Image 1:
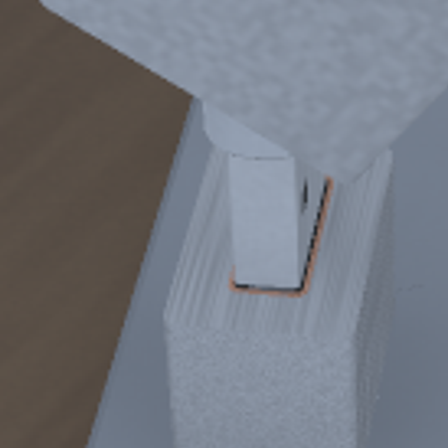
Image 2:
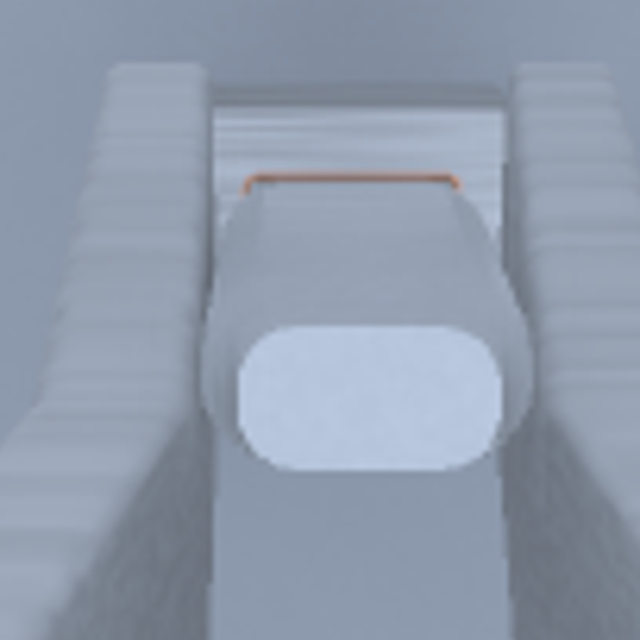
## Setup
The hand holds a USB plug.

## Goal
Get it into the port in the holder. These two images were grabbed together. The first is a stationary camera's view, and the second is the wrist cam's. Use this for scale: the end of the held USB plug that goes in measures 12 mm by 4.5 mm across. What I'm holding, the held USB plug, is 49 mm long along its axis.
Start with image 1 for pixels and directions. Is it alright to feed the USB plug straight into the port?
Yes. It's lined up and straight, so slide it straight in.

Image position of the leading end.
(281, 231)

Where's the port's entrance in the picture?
(282, 232)

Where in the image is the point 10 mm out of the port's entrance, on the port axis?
(277, 119)

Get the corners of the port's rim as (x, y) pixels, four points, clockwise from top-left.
(262, 173), (329, 179), (302, 294), (232, 288)

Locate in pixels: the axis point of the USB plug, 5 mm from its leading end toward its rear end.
(278, 175)

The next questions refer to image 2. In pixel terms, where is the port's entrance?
(352, 220)

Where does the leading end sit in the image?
(351, 219)

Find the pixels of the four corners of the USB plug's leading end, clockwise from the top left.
(250, 181), (452, 181), (453, 257), (250, 257)

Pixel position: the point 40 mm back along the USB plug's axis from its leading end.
(365, 353)

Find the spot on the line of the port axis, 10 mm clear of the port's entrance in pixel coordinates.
(355, 247)

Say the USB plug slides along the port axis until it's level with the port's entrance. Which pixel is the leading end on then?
(351, 219)

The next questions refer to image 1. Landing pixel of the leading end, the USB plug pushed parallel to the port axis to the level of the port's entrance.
(281, 233)
